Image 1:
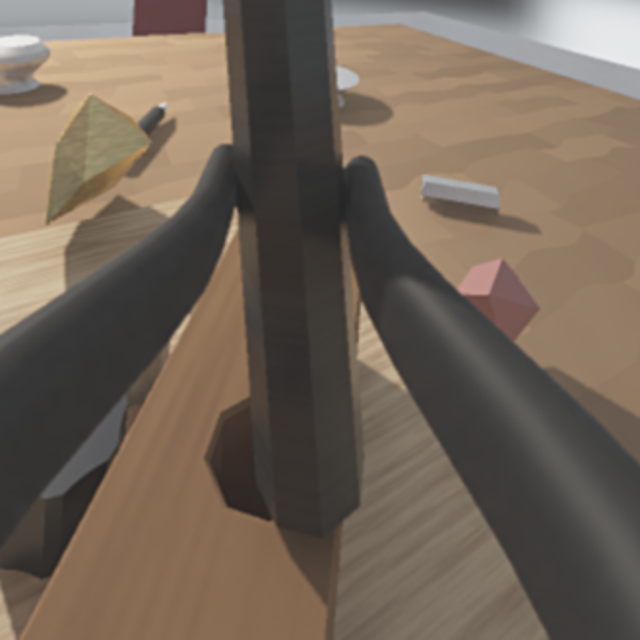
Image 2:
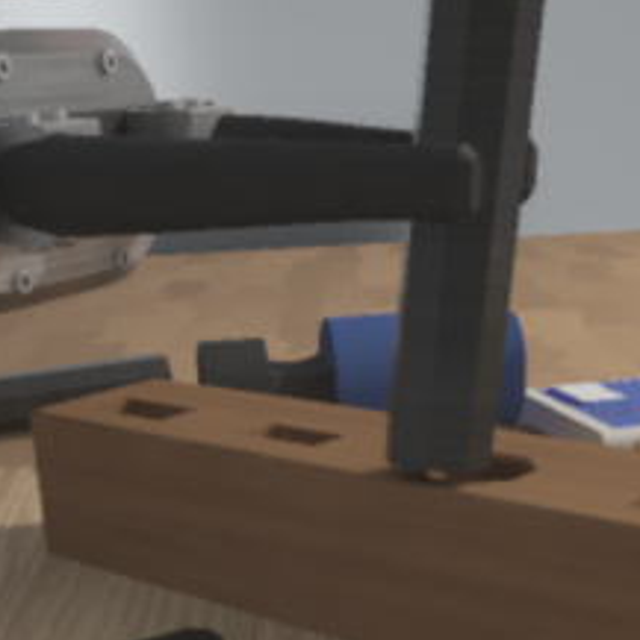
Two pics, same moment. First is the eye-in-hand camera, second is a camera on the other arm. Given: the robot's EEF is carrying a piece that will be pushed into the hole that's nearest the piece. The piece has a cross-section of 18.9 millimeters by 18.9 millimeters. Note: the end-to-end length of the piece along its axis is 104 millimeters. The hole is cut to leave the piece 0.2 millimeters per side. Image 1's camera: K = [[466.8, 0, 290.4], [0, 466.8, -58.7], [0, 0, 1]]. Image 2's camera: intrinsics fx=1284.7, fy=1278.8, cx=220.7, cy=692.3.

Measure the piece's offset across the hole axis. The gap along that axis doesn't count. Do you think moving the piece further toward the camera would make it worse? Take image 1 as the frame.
Yes
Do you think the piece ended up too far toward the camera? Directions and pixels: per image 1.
Yes
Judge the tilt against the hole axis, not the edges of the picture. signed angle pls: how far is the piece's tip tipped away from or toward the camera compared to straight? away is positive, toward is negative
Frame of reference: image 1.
-2°
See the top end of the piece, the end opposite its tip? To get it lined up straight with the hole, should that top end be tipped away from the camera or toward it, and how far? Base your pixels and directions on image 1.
Toward the camera, 2 degrees.
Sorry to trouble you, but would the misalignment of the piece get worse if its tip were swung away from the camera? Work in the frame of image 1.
No
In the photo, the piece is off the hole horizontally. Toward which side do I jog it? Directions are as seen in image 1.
The left side
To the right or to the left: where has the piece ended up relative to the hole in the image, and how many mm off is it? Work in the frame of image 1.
To the right, 9.3 mm
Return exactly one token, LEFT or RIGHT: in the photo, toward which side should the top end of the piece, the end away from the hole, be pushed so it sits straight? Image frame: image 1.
RIGHT
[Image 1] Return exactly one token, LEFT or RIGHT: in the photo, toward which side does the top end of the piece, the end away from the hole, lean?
LEFT
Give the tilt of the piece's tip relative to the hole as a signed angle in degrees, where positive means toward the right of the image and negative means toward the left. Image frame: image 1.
+8°
